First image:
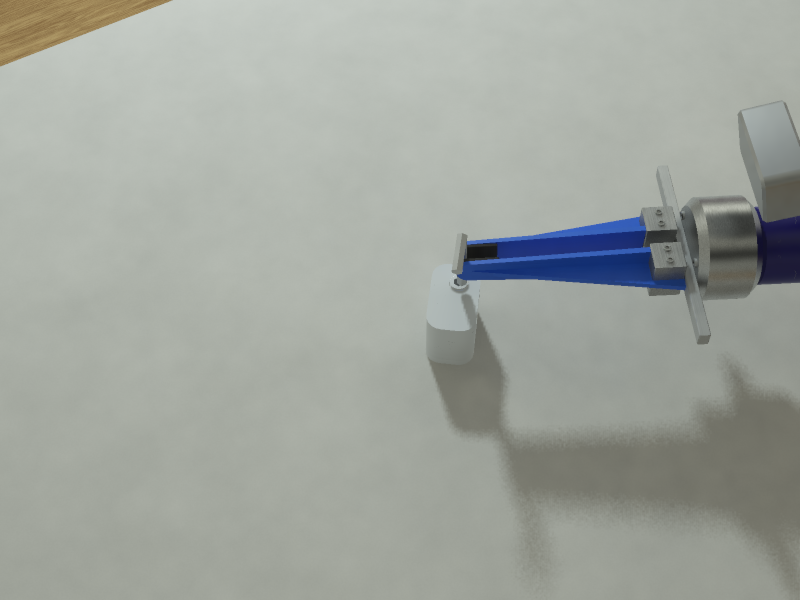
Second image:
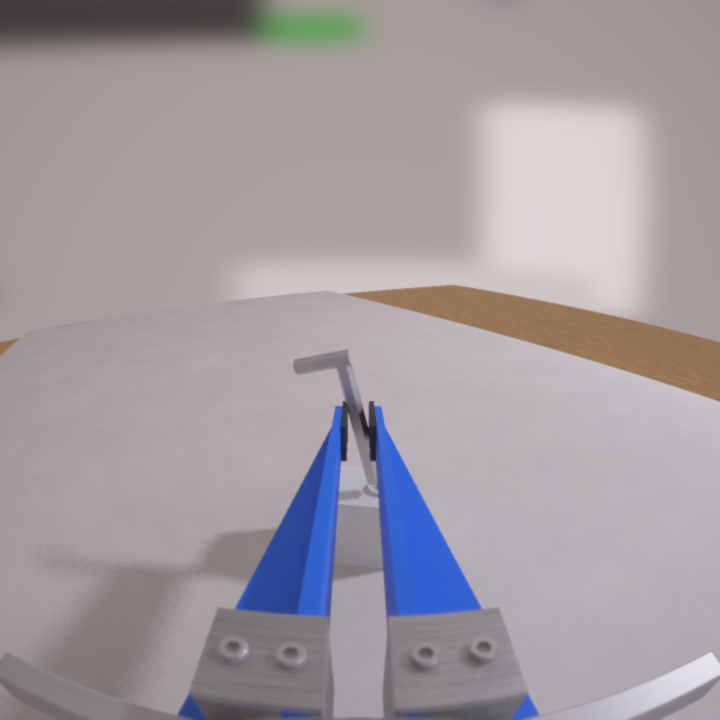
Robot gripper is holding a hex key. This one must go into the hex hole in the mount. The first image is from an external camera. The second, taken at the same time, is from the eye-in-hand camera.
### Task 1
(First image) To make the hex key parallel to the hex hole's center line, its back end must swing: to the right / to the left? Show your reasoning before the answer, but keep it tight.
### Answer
Tip at (462, 281)
50 mm back along its center line: (461, 242)
If it were straight, that would be at (465, 224)
The difference has a component of 3.2 px to the left
At about 1.88 px/mm, that's 3.2 / 1.88 = 1.7 mm
Its back end leans asin(1.7 / 50) = 2° that way, so its tip points to the right
So: Right
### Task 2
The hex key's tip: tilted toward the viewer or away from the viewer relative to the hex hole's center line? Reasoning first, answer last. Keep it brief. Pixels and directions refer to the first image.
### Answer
If it were straight, the hex key would be seen about 38° from end-on
It's seen about 24° from end-on
Its back end leans 38 - 24 = 14° toward the viewer, so its tip points away from the viewer
So: Away
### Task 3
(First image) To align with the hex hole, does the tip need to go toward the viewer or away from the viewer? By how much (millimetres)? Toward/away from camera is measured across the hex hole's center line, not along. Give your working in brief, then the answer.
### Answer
The first image: tip at (462, 281), hex hole at (458, 281)
The second image: tip at (374, 481), hex hole at (380, 485)
Let g be the gap along the axis, d the offset away from the first image's camera, and s the offset to the right in the first image
s ≈ 2.0 mm
In the first image it looks 0.2 mm out along the axis: 0.61 g + 0.79 d = 0.2
In the second image it looks 1.7 mm out along the axis: 0.82 g - 0.03 d - 0.57 s = 1.7
Solving: g = 3.4 mm, d = -2.4 mm
So: 2.4 mm away
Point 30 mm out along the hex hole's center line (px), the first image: (460, 248)
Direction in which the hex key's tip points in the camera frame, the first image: [0.06, 0.40, 0.92]
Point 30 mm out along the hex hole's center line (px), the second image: (381, 420)
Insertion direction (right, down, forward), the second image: [0.01, 0.96, 0.29]
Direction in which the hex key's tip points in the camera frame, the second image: [0.23, 0.95, 0.22]
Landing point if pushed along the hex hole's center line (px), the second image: (374, 488)
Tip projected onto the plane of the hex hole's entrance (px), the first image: (462, 285)
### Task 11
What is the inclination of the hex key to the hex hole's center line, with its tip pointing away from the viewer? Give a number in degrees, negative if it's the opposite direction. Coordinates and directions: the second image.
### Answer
-3
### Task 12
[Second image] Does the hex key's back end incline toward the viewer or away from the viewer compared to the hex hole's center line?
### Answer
Away
